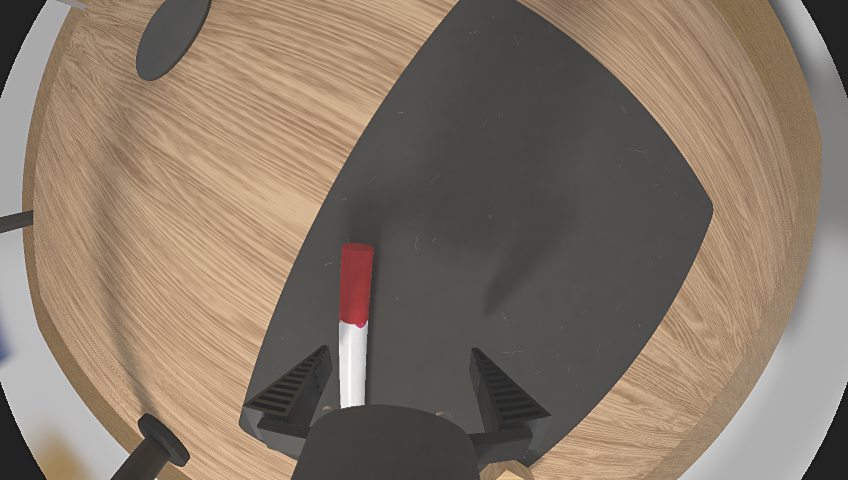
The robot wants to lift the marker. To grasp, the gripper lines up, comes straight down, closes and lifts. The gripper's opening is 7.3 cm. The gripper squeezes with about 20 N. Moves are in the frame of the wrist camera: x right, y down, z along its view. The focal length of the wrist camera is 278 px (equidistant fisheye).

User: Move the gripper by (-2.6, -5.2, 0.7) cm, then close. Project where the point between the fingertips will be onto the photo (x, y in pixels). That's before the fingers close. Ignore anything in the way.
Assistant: (348, 258)

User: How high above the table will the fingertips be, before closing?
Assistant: 0.6 cm

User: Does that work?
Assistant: Yes
